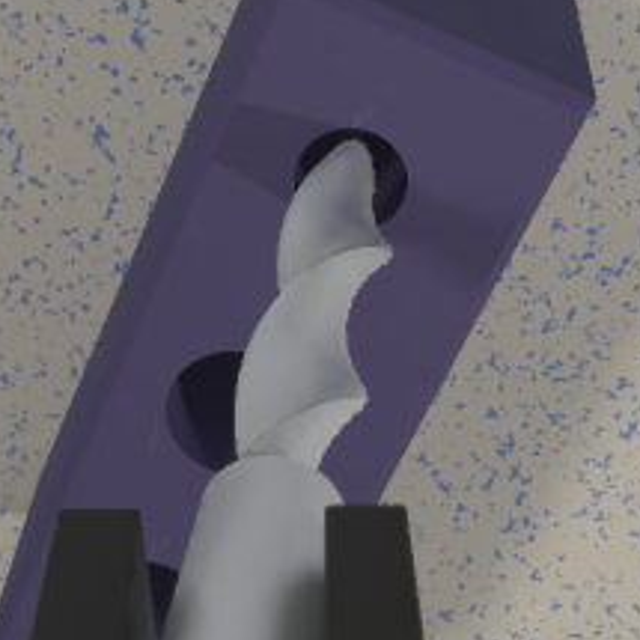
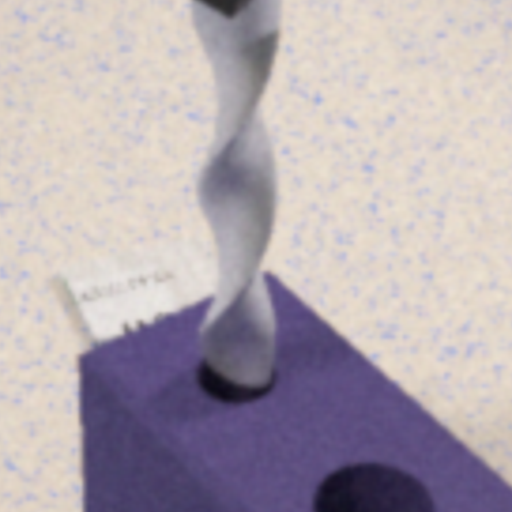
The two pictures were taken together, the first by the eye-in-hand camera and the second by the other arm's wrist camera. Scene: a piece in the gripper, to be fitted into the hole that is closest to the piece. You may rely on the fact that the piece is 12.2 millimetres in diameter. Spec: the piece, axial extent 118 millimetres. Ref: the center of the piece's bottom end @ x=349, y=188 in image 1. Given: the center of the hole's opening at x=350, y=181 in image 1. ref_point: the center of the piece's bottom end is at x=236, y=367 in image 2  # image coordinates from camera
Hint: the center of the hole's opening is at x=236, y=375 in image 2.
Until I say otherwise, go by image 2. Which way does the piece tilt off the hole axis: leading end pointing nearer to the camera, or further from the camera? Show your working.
If it were straight, the piece would be seen about 47° from end-on
It's seen about 45° from end-on
Its back end leans 47 - 45 = 2° nearer to the camera, so its leading end points further from the camera
Answer: further
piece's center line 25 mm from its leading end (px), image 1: x=326, y=288
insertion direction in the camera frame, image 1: [0.02, -0.52, 0.85]
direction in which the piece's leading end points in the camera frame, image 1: [0.08, -0.51, 0.85]
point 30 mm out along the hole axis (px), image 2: x=243, y=226
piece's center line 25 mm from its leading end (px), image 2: x=236, y=249
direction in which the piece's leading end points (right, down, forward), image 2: [0.01, 0.67, 0.74]
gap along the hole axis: 1.8 mm
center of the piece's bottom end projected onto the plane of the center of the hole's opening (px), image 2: x=236, y=376
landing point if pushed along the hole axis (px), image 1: x=349, y=181
